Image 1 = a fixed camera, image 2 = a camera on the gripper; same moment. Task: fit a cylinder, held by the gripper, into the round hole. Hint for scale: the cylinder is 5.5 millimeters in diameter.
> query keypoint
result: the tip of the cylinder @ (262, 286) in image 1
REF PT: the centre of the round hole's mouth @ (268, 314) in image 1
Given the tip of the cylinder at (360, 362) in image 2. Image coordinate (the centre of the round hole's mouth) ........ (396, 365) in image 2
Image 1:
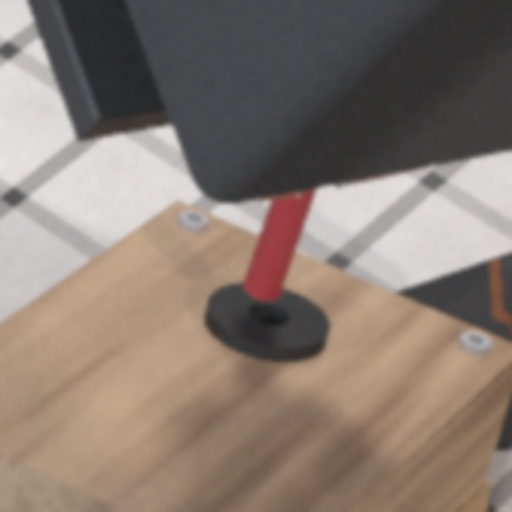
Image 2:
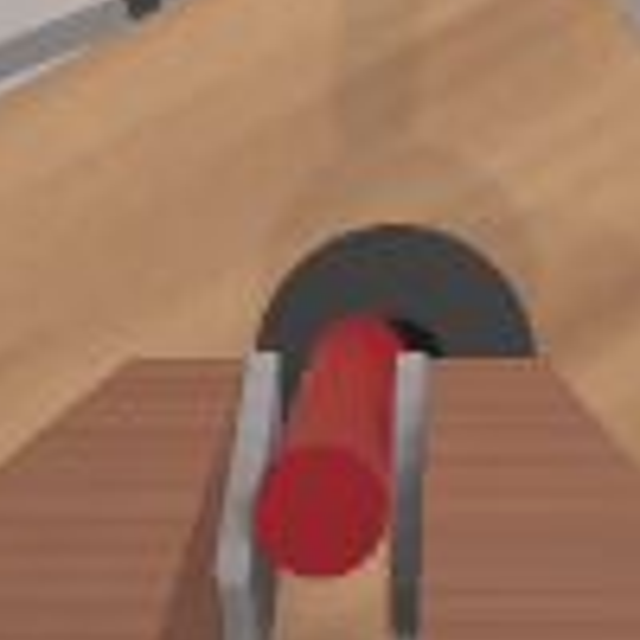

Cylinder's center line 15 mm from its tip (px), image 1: (290, 205)
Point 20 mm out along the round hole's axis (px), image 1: (300, 187)
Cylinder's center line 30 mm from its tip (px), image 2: (331, 466)
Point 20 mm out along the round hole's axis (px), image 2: (417, 344)
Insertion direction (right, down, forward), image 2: [-0.08, 0.19, 0.98]
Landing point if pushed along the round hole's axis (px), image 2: (357, 366)
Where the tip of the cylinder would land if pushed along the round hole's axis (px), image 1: (255, 316)
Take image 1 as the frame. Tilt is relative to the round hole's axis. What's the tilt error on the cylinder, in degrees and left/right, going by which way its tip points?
4° left
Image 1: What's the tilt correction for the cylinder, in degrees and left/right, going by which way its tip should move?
4° right
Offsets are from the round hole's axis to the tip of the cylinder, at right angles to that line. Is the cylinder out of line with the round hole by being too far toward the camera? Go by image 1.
Yes
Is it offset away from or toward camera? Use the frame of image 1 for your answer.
Toward
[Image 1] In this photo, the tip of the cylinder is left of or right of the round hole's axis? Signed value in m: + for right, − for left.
-0.0018
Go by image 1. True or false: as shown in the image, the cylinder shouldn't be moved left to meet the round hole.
True
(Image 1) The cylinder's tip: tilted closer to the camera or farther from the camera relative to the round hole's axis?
Farther
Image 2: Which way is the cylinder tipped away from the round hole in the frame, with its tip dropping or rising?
rising
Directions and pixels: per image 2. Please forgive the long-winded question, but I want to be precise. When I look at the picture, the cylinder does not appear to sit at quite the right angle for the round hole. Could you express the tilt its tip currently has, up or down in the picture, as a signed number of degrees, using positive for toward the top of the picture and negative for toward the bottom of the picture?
+12°
